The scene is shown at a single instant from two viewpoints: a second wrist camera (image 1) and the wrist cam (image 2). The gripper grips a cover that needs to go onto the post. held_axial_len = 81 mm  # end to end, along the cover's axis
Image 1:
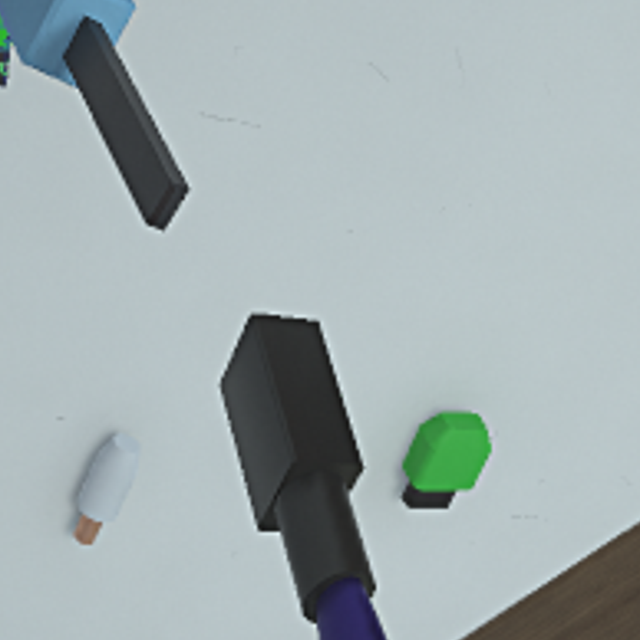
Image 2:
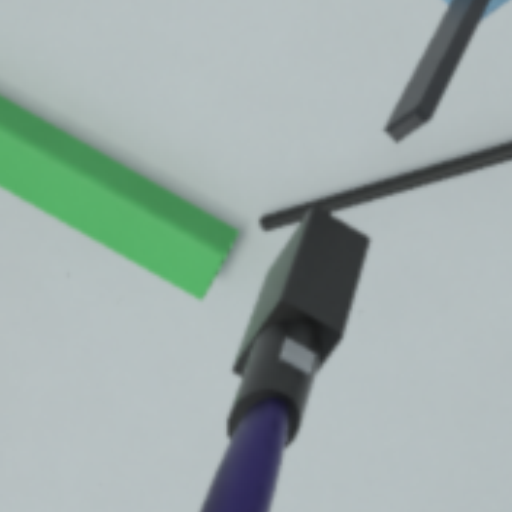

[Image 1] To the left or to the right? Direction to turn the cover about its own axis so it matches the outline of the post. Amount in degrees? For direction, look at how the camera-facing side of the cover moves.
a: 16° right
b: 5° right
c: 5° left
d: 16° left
a

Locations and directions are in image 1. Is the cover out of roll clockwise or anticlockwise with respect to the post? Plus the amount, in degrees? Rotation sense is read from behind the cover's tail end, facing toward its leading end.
16° anticlockwise

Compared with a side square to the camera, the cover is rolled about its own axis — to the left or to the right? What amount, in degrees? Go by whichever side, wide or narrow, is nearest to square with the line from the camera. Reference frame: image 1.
30° right

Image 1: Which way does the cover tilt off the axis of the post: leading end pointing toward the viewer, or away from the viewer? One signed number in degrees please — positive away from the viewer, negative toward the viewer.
-5

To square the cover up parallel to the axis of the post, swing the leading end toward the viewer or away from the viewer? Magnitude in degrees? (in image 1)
5° away

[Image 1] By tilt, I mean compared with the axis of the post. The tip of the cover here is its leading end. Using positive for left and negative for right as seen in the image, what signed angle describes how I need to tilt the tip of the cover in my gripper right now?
9°

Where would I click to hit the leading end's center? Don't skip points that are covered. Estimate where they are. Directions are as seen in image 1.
(268, 352)

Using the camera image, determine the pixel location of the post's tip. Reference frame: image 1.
(169, 210)

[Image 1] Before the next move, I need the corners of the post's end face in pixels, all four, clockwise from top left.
(175, 191), (184, 195), (163, 228), (154, 225)

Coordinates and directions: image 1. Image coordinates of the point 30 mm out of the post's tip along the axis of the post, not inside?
(271, 408)

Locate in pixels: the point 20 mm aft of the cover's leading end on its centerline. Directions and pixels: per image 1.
(318, 527)

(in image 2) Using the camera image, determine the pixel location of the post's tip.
(405, 127)

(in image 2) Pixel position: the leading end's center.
(318, 255)

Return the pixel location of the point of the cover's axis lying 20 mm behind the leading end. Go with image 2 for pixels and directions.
(279, 373)

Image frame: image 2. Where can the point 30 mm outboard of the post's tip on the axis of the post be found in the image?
(317, 298)

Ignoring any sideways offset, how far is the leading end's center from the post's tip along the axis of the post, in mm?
23 mm

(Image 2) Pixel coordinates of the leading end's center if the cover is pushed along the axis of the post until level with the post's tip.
(387, 125)

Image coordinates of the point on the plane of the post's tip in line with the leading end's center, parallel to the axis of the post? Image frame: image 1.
(188, 202)
